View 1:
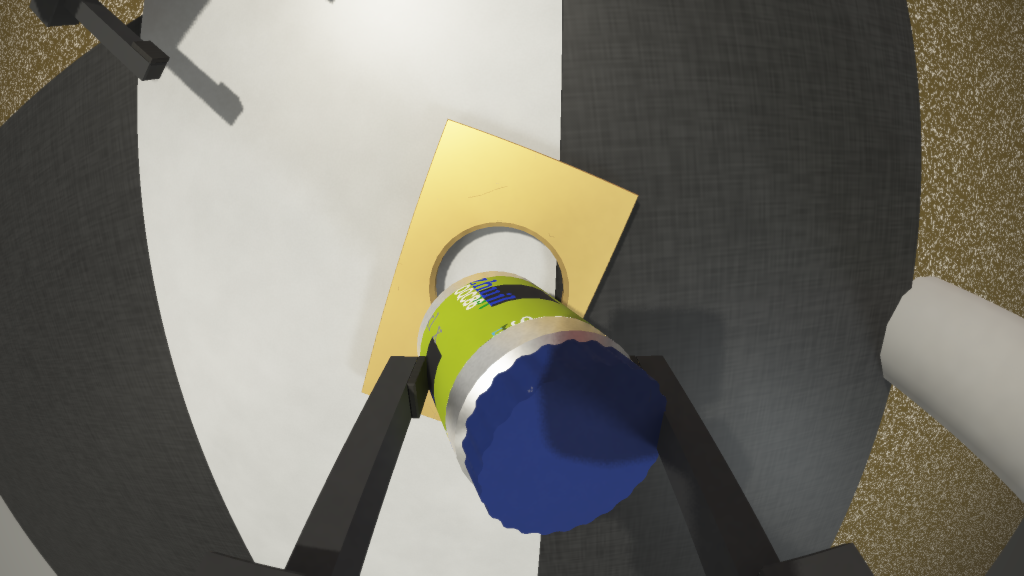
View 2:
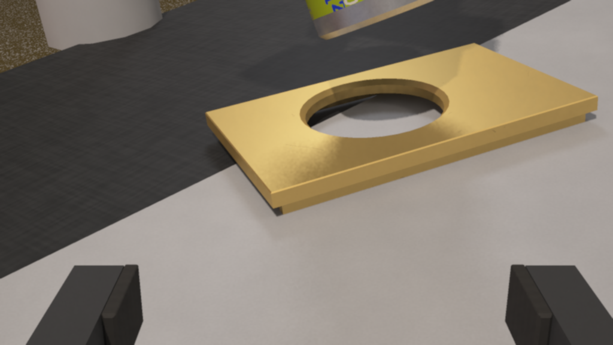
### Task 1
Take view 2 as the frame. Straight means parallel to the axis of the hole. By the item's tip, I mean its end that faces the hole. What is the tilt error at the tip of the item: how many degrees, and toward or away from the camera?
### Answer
15° toward the camera
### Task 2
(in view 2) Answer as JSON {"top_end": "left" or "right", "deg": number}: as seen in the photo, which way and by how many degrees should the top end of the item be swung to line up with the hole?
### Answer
{"top_end": "right", "deg": 15}
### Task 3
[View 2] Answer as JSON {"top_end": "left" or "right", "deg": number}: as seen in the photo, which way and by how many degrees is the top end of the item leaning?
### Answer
{"top_end": "left", "deg": 15}
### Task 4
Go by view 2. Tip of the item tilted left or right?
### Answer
Right
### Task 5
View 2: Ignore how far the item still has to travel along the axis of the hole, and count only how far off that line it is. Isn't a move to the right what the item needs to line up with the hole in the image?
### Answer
No
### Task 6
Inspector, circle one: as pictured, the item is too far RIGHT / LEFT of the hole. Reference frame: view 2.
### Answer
Right
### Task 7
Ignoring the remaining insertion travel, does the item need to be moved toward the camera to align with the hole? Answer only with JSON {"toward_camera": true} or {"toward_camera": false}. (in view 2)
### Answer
{"toward_camera": true}
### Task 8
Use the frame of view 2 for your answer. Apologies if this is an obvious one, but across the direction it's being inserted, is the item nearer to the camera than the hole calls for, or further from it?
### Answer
further
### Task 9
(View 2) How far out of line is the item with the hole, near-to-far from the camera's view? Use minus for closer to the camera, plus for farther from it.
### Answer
+2.9 mm
